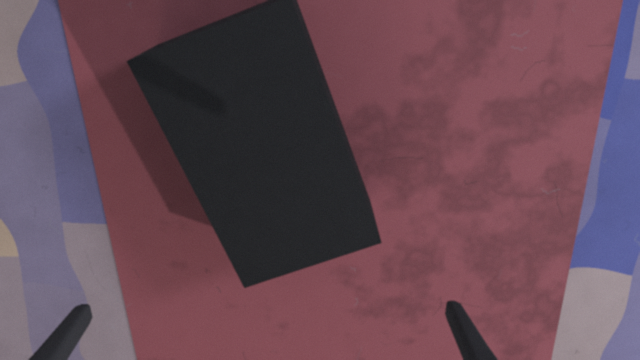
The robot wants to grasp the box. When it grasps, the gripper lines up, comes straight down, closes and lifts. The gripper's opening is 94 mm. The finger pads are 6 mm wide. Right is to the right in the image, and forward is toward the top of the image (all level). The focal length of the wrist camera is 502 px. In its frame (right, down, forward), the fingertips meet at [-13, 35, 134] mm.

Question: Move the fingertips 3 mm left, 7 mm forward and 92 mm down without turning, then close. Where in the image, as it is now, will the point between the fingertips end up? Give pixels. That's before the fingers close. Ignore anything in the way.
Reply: [276, 160]

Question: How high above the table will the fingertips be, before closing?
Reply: 18 mm

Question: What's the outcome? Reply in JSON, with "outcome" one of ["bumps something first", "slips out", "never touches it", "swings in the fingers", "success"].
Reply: {"outcome": "success"}
